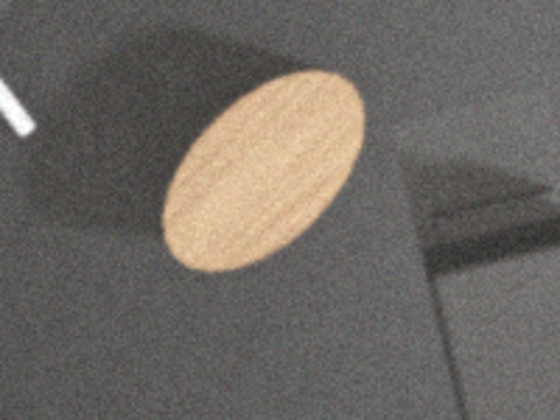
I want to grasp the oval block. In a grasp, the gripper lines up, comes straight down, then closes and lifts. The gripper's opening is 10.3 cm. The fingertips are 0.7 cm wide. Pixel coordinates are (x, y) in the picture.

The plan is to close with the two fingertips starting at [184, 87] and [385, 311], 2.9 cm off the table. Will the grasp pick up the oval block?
Yes
